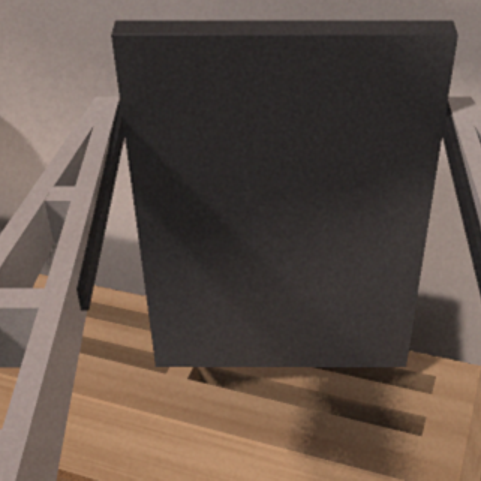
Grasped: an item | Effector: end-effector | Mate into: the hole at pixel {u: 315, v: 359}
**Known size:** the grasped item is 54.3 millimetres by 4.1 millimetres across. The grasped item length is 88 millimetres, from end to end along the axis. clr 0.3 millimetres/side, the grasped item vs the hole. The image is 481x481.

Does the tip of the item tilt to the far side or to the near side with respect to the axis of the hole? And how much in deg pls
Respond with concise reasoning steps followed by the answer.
If it were straight, the item would be seen about 38° from end-on
It's seen about 34° from end-on
Its rear end leans 38 - 34 = 4° to the near side, so its tip points to the far side
Final answer: 4 deg to the far side
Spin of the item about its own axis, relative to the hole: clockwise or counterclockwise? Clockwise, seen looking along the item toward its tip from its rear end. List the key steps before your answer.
Across its tip, its midline runs from (156, 358) to (405, 358)
Matched to the hole, that would run from (168, 322) to (402, 398)
So it's rolled about 20° counterclockwise
Final answer: counterclockwise
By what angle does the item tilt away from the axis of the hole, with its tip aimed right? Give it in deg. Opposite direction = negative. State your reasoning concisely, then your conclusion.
Tip at (280, 358)
50 mm back along its center line: (282, 196)
If it were straight, that would be at (242, 189)
The difference has a component of 37.9 px right
At about 5.4 px/mm, that's 37.9 / 5.4 = 7.0 mm
Its rear end leans asin(7.0 / 50) = 8° that way, so its tip points left
Final answer: -8
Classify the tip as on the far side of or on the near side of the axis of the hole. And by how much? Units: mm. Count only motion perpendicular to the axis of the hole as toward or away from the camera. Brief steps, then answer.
Tip at (280, 358), hole at (315, 359)
Gap along the axis ≈ 10.2 mm
Pushed straight in, it lands at (287, 387)
Its miss has a component of 21.6 px to the near side
Scale that way ≈ 3.77 px/mm
Offset = 21.6 / 3.77 = 5.7 mm
Final answer: 5.7 mm to the near side
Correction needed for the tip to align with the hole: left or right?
right
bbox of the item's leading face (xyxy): [155, 350, 406, 367]
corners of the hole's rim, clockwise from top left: (212, 327), (436, 376), (431, 394), (204, 343)
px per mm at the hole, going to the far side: 3.7
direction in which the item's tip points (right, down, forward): [0.00, 0.81, 0.59]
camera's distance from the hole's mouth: 21.1 cm
